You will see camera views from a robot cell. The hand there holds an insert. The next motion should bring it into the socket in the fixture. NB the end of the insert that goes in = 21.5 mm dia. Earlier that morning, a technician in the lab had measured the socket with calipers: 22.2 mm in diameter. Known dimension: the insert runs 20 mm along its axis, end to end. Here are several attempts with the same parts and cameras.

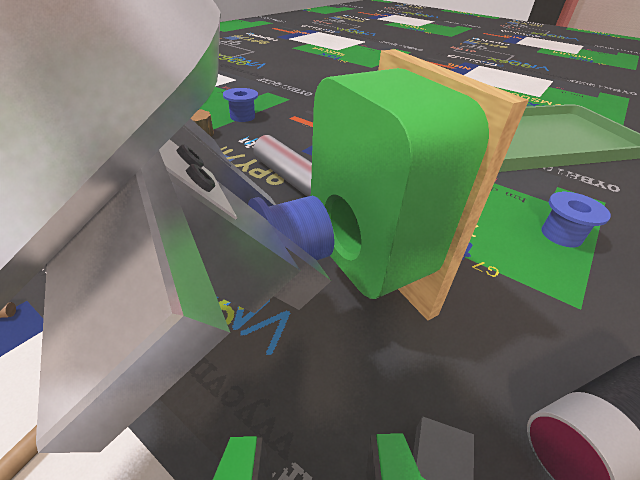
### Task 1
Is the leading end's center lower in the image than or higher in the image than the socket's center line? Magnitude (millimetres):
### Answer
Higher, 3.0 mm
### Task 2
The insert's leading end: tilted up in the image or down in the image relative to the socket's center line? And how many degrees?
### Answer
Down, 1°
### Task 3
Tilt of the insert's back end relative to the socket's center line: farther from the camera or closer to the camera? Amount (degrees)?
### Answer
Farther, 2°
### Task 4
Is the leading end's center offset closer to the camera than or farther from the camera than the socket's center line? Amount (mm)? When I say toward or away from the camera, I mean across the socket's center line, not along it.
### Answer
Closer, 10.0 mm
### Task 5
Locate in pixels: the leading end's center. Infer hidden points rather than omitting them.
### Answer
(318, 226)

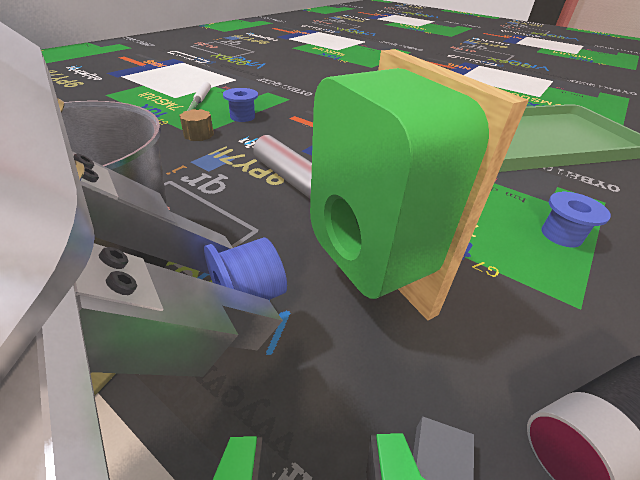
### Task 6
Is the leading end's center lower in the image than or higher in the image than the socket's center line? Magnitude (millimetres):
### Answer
Lower, 5.1 mm
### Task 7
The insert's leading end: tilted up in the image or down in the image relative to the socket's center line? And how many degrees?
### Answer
Up, 2°
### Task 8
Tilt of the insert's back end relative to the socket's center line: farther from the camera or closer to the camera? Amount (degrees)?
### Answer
Closer, 1°
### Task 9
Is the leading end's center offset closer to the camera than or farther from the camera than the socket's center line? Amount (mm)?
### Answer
Farther, 4.5 mm
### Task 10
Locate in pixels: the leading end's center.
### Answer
(273, 265)

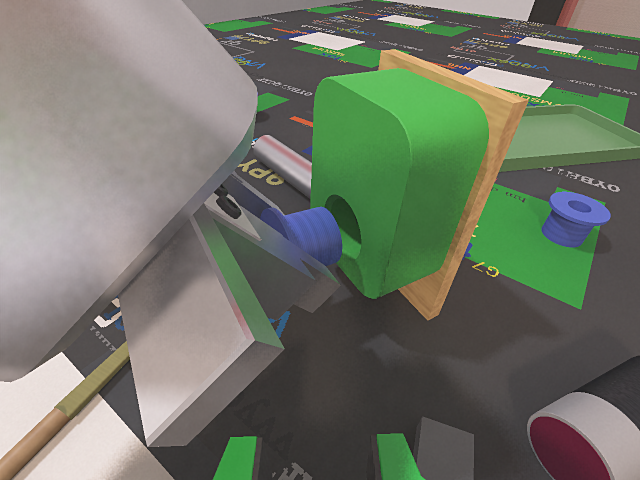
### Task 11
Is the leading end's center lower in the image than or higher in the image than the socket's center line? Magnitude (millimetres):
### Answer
Lower, 0.8 mm
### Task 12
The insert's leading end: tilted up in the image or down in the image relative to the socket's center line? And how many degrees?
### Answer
Down, 2°
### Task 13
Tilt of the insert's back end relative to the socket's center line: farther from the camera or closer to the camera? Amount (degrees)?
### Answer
Closer, 2°
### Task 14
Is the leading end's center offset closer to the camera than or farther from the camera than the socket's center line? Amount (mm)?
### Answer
Closer, 1.8 mm
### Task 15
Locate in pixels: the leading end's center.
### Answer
(326, 235)

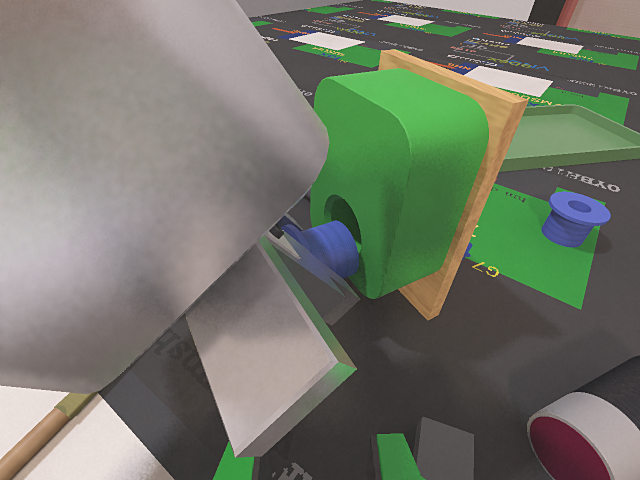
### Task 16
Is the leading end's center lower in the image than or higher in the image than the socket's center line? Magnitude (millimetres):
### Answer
Lower, 7.4 mm
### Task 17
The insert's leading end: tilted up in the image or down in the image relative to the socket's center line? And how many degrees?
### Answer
0°
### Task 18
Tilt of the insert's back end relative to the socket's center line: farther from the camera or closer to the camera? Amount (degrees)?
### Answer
0°
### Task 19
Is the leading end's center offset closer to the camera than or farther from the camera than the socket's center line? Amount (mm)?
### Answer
Closer, 0.2 mm
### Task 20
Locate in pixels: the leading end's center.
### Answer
(342, 248)

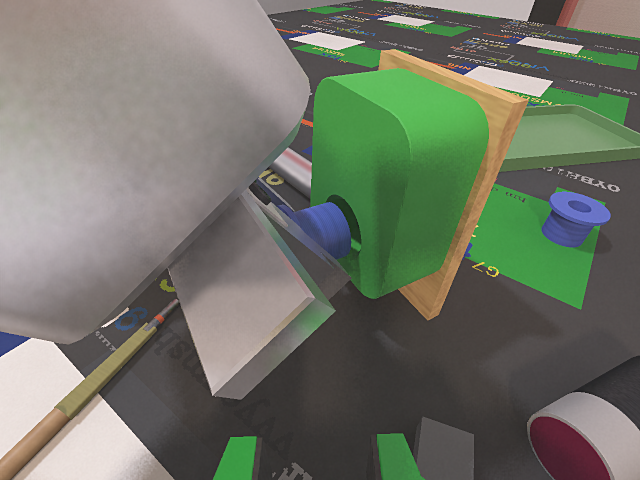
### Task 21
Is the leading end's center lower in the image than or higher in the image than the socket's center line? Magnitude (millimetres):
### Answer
0.0 mm
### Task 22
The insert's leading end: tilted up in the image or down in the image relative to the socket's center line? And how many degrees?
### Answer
0°
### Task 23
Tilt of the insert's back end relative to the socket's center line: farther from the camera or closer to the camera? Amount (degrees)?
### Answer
0°
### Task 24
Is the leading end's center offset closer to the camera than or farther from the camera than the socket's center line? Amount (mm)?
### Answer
Closer, 0.1 mm
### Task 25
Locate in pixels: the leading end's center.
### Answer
(335, 229)

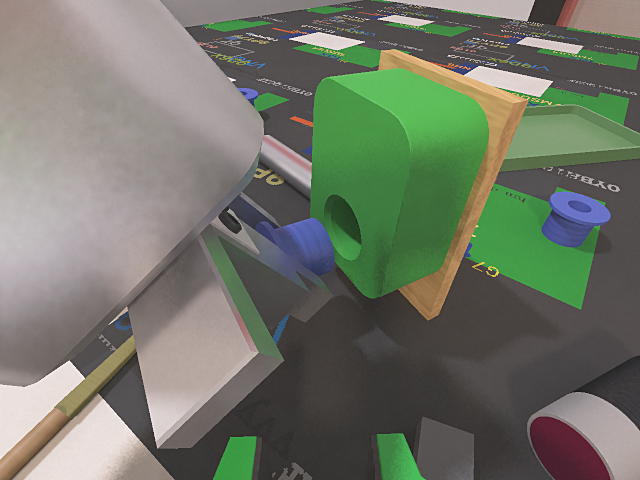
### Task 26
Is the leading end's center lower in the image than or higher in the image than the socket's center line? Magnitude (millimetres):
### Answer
Lower, 3.6 mm
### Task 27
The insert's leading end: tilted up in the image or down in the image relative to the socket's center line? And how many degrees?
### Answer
0°
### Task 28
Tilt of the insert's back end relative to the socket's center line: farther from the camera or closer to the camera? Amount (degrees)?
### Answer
0°
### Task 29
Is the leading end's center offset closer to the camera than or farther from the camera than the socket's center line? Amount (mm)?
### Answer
Farther, 2.9 mm
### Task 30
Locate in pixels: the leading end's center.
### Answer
(319, 245)

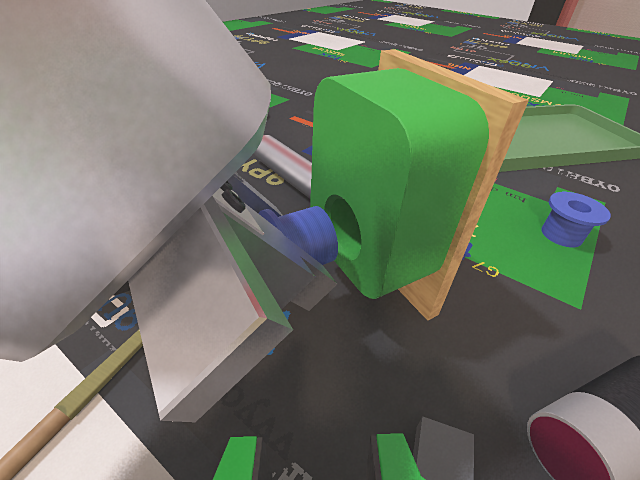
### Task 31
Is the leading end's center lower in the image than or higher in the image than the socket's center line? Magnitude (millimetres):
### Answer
0.0 mm
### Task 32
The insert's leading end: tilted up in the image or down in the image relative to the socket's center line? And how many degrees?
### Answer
0°
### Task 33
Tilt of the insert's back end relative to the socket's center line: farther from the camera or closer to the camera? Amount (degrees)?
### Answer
0°
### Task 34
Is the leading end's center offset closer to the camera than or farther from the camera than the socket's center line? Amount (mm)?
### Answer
0.0 mm
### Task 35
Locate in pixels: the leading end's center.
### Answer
(322, 234)

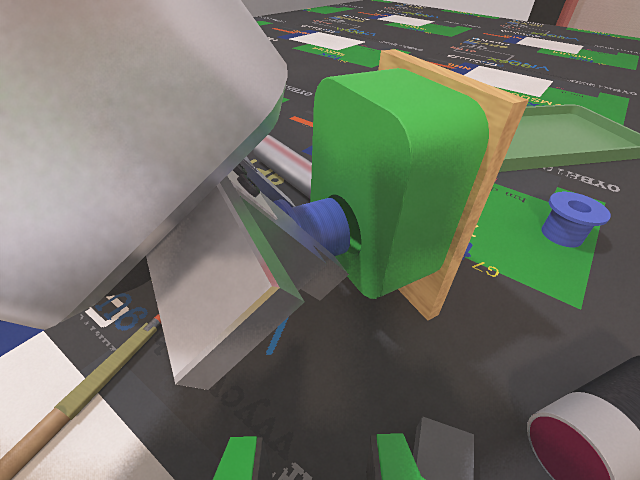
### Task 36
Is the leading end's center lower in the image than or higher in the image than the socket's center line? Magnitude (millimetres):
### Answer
Higher, 1.5 mm
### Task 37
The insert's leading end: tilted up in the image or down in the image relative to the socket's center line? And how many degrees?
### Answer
Down, 1°
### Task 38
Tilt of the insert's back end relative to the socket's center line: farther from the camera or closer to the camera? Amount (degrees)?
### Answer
Farther, 2°
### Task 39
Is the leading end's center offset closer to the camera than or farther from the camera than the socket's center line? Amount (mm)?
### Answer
Closer, 1.5 mm
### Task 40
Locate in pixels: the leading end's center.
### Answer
(335, 225)
